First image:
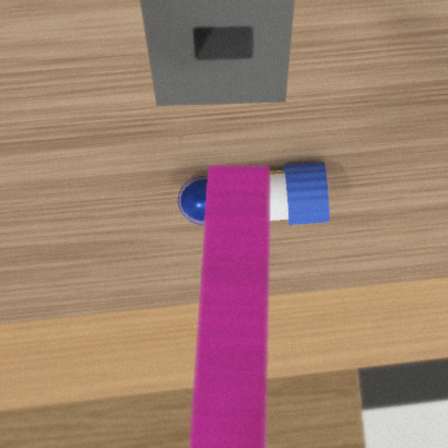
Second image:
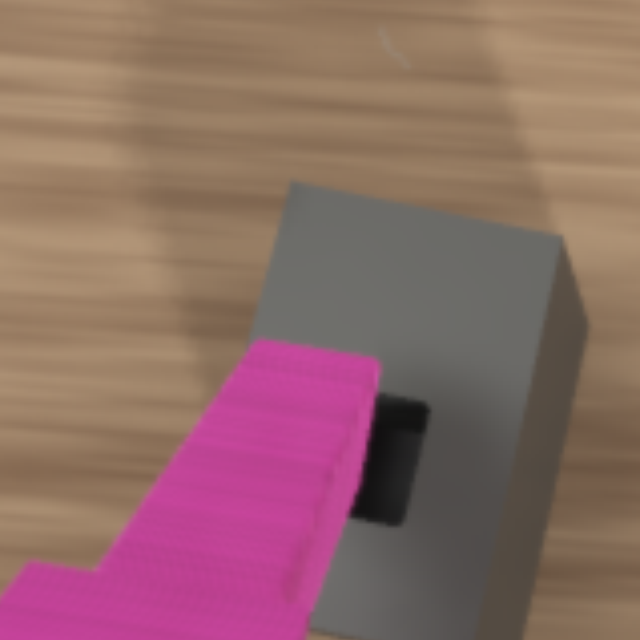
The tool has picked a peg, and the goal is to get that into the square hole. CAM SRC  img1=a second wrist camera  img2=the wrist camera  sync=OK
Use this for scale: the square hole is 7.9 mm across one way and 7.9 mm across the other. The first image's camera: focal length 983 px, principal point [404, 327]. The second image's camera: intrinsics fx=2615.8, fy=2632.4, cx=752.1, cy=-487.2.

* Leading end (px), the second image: [305, 415]
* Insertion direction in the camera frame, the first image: [-0.12, -0.95, 0.27]
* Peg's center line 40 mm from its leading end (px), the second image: [204, 611]
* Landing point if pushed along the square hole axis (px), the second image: [350, 451]
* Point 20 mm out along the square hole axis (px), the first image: [234, 179]
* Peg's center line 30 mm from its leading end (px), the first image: [231, 387]
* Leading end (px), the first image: [240, 186]
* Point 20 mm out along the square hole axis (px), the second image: [317, 419]

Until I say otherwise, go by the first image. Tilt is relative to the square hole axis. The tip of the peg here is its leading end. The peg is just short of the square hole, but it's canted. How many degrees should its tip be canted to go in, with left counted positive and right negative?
+5°

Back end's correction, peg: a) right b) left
a
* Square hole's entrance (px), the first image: [223, 43]
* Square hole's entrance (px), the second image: [359, 453]
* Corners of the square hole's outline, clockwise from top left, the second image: [316, 379], [432, 403], [402, 529], [284, 504]
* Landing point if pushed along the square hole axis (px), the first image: [228, 43]
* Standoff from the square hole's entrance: 21.0 mm

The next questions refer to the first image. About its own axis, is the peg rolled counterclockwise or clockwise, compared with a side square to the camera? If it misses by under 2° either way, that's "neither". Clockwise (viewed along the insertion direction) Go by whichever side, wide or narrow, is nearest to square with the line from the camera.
Counterclockwise

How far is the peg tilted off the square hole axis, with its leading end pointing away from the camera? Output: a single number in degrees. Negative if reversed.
17

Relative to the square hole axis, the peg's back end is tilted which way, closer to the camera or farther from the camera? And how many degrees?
Closer, 17°
